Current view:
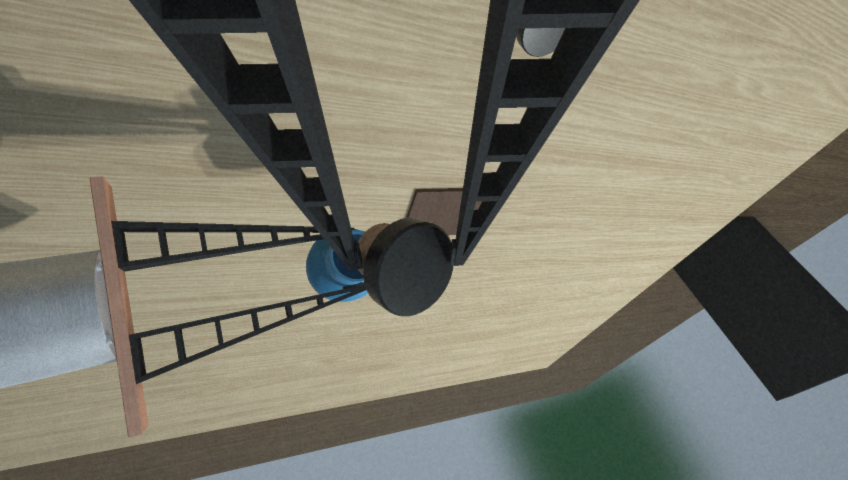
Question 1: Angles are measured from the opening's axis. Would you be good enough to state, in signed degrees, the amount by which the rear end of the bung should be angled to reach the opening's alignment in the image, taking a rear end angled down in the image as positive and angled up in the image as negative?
-22.6°
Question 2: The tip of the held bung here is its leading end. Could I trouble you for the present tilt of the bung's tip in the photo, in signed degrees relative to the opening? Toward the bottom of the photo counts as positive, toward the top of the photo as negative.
-22.6°
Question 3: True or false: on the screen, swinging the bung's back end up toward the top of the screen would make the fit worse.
False
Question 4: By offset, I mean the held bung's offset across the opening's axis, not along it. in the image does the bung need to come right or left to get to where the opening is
right
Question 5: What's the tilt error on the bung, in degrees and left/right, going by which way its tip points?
20.8° left
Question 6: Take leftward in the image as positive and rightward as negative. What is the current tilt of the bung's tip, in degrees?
20.8°
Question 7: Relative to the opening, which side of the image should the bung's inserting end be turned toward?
Right
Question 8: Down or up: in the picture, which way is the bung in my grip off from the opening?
down
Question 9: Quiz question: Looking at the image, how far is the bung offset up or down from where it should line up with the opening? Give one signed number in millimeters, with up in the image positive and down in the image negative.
-7.9 mm
